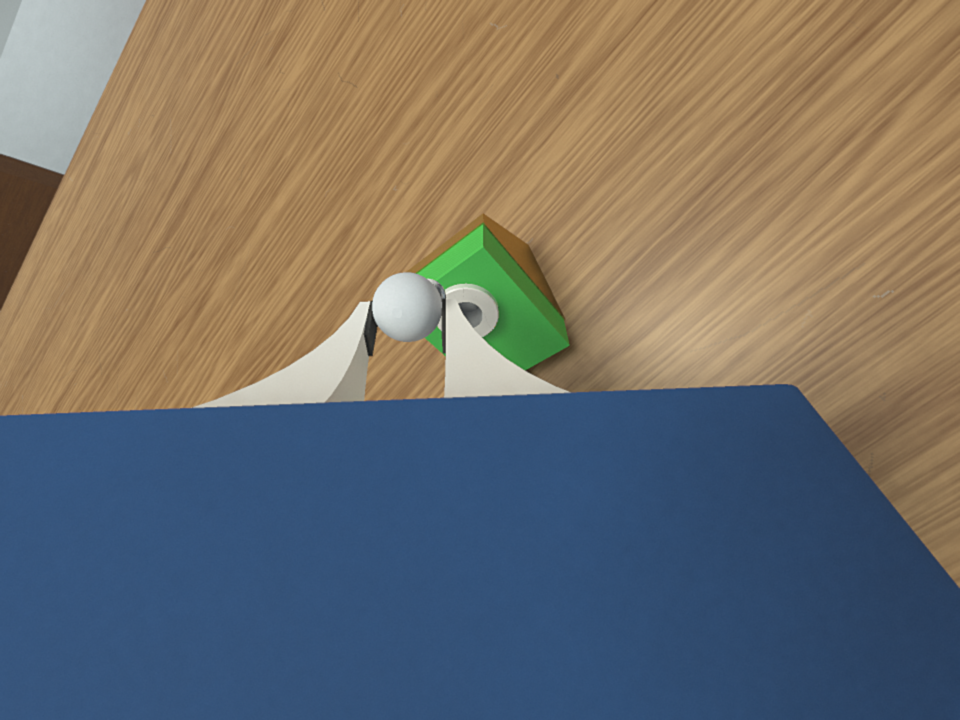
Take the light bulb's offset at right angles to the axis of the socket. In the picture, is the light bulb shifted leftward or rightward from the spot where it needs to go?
It's shifted leftward.
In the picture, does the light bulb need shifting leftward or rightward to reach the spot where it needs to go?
It needs shifting rightward.
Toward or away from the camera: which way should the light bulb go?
Away from the camera
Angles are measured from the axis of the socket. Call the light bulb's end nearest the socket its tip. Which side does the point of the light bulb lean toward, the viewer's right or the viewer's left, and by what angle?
The viewer's right, 11°
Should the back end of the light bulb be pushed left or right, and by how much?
Right, 11°
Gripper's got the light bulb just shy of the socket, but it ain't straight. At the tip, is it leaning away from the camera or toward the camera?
Away
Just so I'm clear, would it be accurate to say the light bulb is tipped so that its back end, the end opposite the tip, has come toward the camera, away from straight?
Yes
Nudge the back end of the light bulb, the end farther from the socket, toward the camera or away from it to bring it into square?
Away from it
